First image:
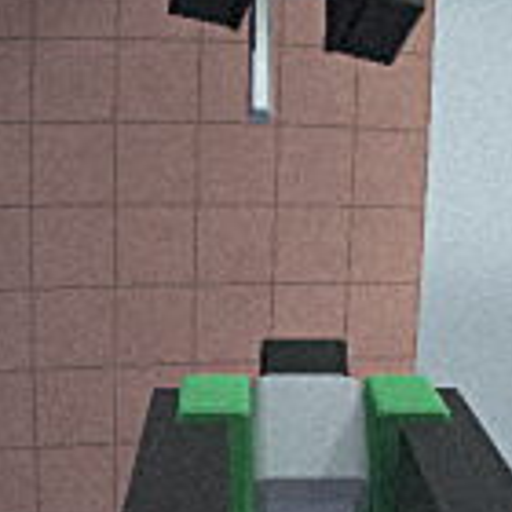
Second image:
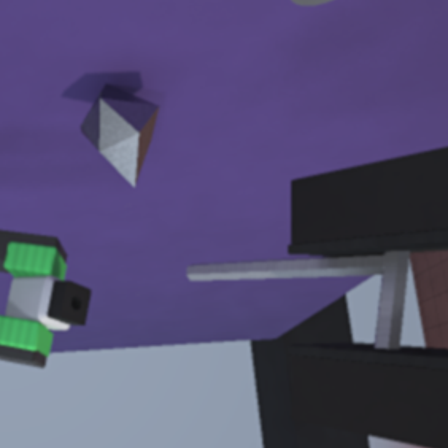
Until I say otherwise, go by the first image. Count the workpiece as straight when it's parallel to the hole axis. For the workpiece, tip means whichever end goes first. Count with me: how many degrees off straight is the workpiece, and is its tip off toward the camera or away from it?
5.0 degrees, away from the camera.
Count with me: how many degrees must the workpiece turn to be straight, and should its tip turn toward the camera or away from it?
5.0 degrees, toward the camera.
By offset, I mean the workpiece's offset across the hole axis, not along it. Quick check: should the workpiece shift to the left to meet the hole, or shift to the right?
It should shift to the right.
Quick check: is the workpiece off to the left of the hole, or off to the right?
It's off to the left.
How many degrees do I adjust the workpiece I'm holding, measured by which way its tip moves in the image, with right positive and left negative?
1.6°
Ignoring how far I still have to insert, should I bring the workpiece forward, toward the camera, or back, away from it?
I should bring it back.
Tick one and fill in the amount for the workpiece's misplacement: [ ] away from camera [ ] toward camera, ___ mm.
Toward camera, 9 mm
